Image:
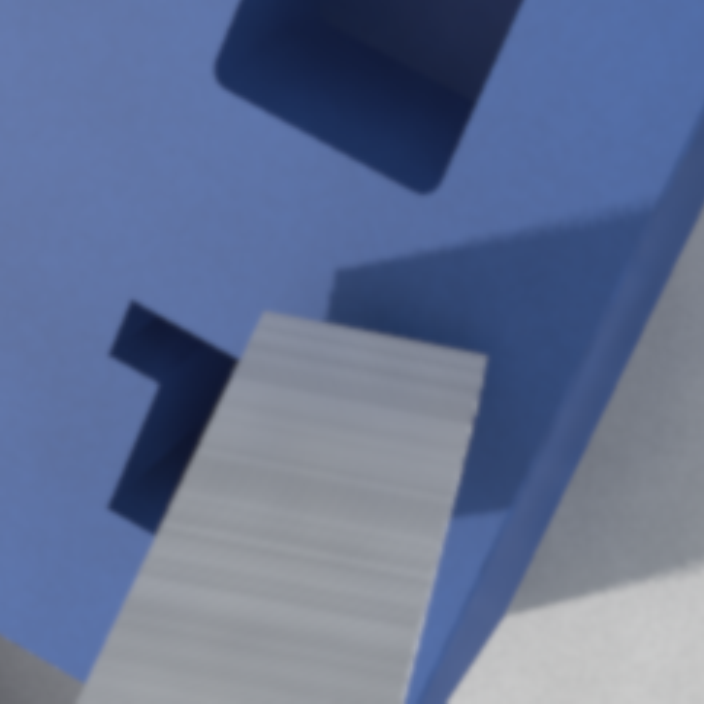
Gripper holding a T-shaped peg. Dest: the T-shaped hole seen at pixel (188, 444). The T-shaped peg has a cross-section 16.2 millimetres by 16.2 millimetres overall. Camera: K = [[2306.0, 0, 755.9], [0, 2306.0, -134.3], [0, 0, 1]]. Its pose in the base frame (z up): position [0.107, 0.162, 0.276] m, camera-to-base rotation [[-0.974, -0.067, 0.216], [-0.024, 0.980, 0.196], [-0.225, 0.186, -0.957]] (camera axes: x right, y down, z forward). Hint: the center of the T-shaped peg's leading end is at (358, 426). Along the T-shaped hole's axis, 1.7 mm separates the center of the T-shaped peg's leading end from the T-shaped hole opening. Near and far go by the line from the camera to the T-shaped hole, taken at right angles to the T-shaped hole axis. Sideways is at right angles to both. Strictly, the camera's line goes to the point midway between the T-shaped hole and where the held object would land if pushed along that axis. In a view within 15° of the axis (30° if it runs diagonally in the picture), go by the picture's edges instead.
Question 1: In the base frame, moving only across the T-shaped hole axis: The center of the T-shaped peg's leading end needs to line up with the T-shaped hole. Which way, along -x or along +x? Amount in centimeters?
1.44 cm +x

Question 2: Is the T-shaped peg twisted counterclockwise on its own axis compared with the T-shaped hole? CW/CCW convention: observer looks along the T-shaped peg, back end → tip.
yes

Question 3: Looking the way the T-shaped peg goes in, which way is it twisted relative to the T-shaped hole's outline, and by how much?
Counterclockwise, 12°

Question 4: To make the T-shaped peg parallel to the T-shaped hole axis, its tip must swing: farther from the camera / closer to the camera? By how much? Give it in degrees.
7 degrees closer

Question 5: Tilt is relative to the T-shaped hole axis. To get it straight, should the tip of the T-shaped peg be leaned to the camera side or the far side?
Lean it 7° to the camera side.

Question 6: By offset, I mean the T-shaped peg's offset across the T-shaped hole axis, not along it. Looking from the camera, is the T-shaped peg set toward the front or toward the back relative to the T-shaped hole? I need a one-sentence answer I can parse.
It is set toward the front.

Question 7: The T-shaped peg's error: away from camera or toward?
Toward the camera.

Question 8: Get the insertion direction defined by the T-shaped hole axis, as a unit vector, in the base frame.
[0.00, 0.00, -1.00]

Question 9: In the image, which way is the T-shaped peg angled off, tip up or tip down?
Tip up

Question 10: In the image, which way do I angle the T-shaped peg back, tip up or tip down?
Tip down

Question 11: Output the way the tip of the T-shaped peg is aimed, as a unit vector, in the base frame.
[0.23, -0.05, -0.97]

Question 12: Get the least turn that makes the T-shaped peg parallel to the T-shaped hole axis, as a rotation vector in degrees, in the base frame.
[3, 13, 0]
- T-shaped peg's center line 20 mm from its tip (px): (306, 576)
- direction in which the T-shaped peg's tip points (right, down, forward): [0.00, -0.25, 0.97]
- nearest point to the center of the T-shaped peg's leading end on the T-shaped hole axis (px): (177, 454)
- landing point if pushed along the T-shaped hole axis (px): (367, 416)
